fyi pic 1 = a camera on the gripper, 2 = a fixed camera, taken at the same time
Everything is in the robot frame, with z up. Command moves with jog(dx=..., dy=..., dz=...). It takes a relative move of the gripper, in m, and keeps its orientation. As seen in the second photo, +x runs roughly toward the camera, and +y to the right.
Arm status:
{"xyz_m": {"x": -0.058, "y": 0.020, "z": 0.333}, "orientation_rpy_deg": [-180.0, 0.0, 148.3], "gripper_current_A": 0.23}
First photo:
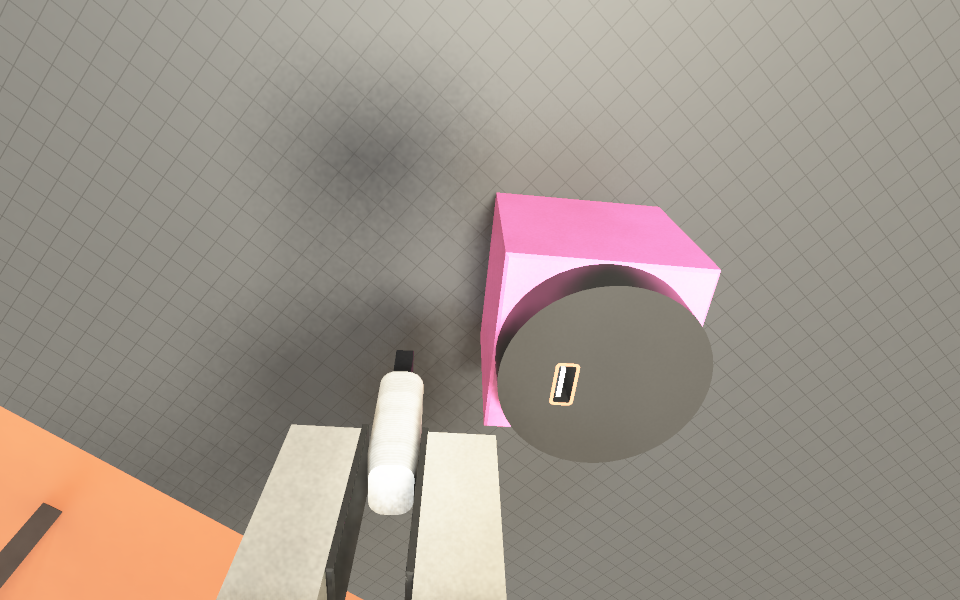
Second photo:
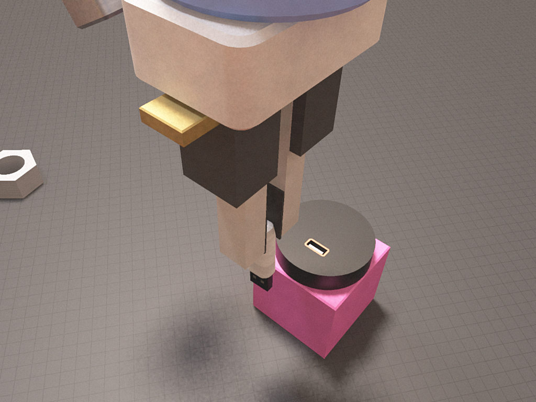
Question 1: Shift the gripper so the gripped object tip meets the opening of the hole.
jog(dx=-0.034, dy=0.028, dz=-0.006)
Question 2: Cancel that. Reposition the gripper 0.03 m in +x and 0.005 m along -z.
jog(dx=0.030, dy=0.000, dz=-0.005)
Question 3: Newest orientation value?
[-180.0, 0.0, 148.3]
